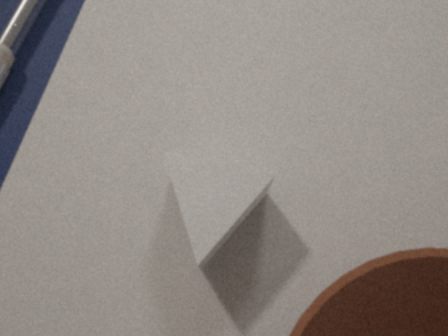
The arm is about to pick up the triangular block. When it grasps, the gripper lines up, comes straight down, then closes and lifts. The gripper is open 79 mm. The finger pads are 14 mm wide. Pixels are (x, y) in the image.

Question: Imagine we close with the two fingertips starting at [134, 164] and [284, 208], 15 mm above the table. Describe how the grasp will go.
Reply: It's held firmly, and lifts cleanly.
